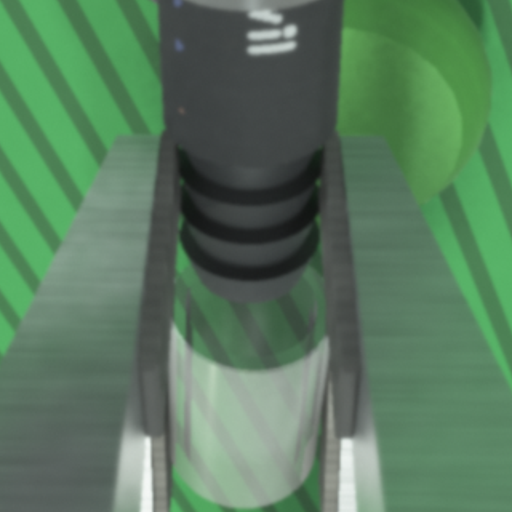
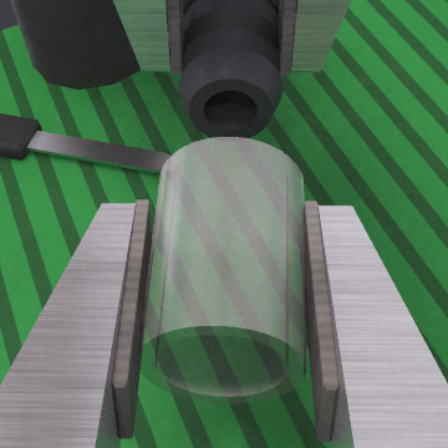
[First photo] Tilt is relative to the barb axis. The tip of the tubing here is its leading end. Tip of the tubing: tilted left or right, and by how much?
Right by 2°
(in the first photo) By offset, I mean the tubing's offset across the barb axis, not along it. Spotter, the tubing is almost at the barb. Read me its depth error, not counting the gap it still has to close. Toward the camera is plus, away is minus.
-4.8 mm
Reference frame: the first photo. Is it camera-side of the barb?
No.
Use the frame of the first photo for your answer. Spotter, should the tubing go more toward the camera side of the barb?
Yes
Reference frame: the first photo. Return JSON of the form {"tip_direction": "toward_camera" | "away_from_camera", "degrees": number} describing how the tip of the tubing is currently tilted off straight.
{"tip_direction": "toward_camera", "degrees": 5}
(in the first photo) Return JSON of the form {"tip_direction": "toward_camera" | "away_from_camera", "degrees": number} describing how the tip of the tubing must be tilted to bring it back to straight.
{"tip_direction": "away_from_camera", "degrees": 5}
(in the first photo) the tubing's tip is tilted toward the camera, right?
yes
